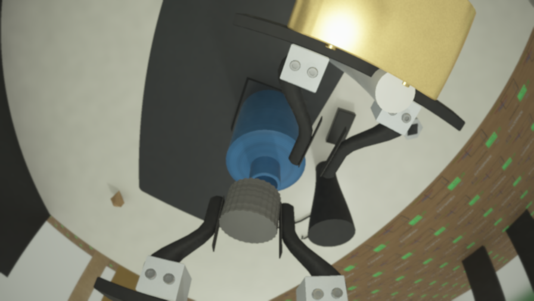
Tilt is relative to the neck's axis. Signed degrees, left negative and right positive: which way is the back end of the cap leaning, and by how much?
-5°
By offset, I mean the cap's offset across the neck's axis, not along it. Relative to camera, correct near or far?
Far
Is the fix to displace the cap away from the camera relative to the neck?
Yes
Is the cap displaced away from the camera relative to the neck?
No
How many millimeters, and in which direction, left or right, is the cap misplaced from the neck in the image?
5.6 mm, left
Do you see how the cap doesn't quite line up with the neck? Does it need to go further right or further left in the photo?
It needs to go further right.
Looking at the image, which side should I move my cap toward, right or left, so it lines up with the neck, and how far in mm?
Right, 5.6 mm
